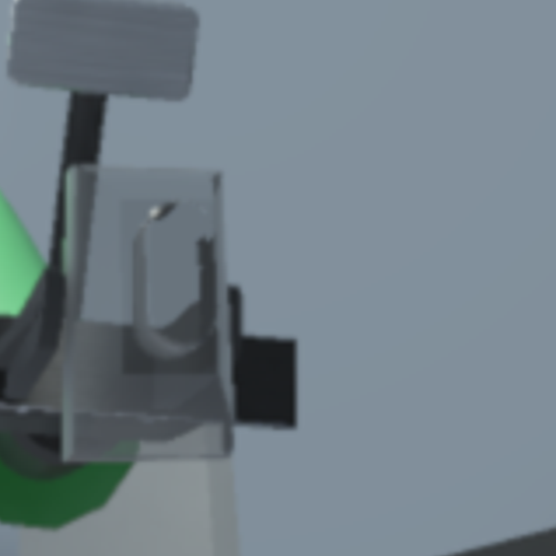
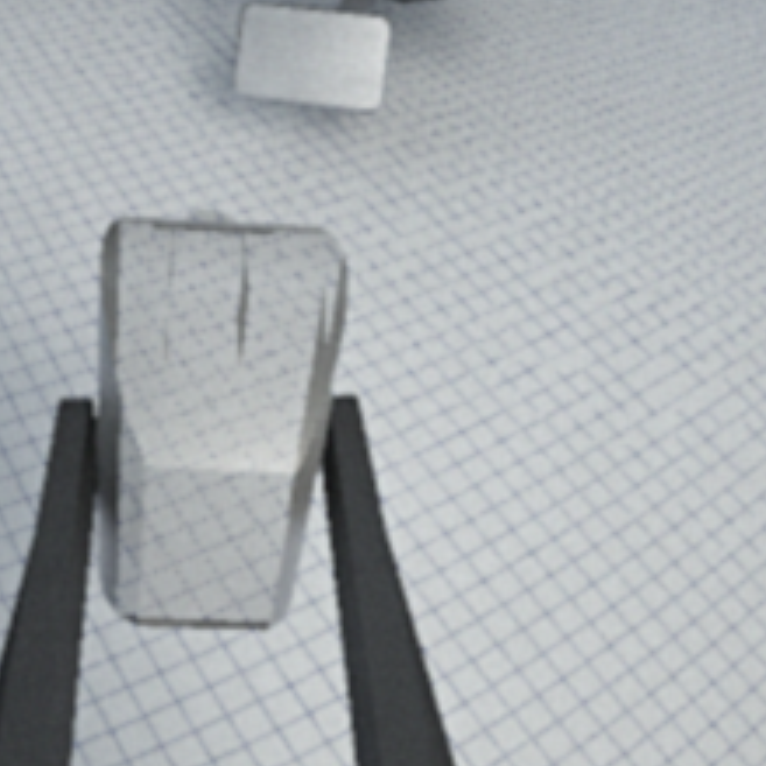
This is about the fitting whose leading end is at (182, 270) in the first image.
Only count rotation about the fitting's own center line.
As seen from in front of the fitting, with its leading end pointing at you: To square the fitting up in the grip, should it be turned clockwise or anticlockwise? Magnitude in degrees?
5 deg clockwise

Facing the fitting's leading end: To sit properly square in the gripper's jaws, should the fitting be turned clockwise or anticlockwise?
Clockwise
